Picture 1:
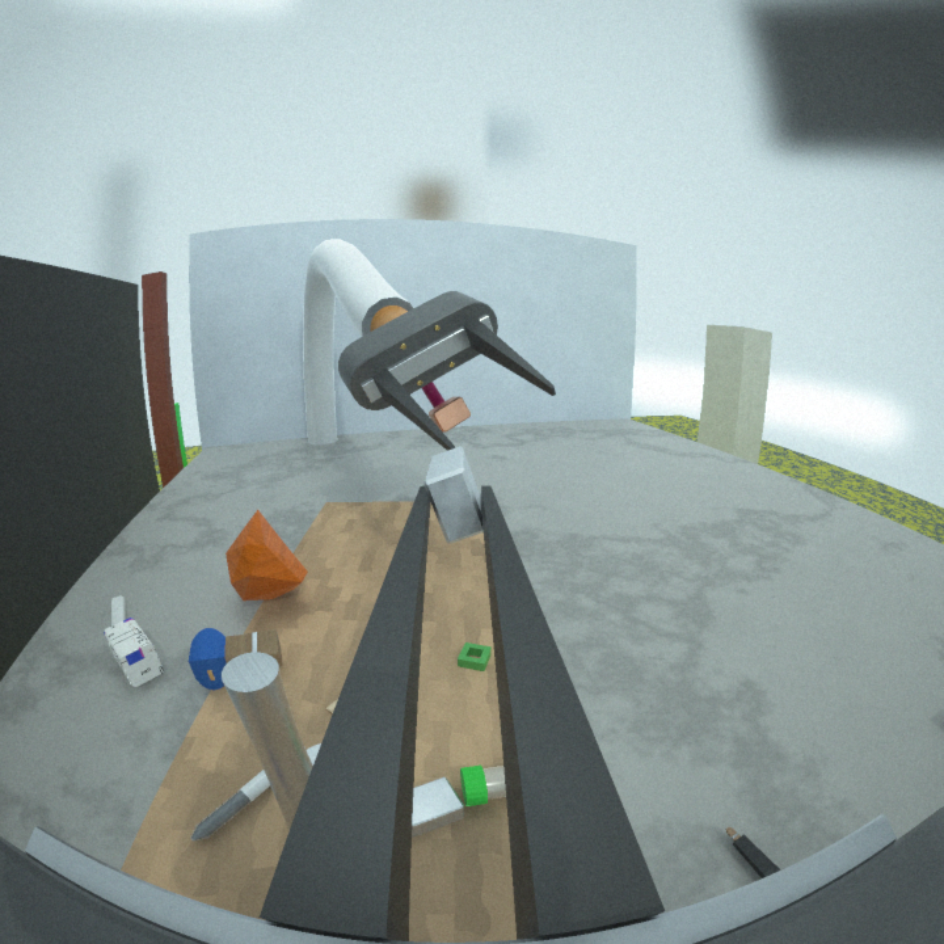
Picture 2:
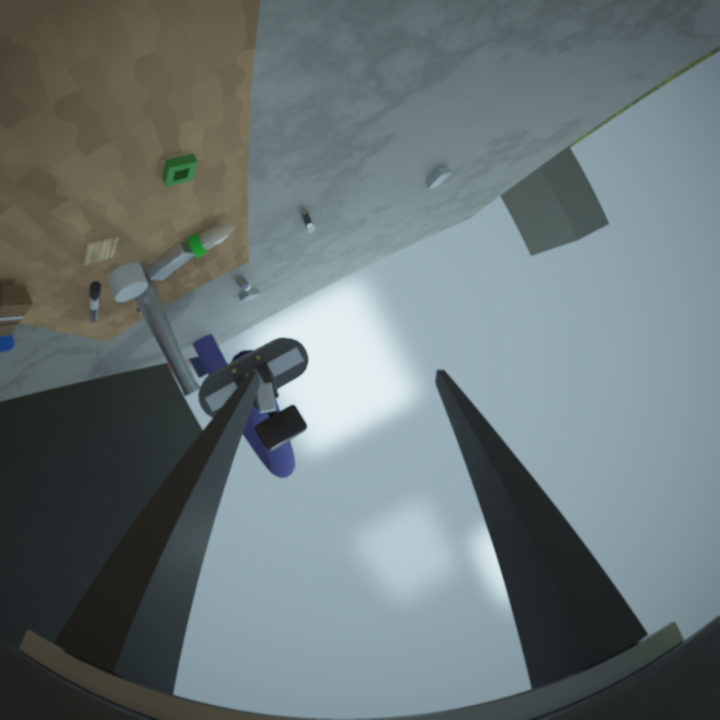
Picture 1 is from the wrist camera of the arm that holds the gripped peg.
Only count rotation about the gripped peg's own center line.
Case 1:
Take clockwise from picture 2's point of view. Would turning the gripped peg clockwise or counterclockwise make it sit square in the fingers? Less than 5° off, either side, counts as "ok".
Counterclockwise

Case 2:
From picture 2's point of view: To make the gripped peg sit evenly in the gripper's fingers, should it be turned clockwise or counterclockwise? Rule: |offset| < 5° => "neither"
Counterclockwise

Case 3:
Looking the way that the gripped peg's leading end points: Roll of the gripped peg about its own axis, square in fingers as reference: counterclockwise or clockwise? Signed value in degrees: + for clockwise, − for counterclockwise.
-20

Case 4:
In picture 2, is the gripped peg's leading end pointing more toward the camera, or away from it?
Toward
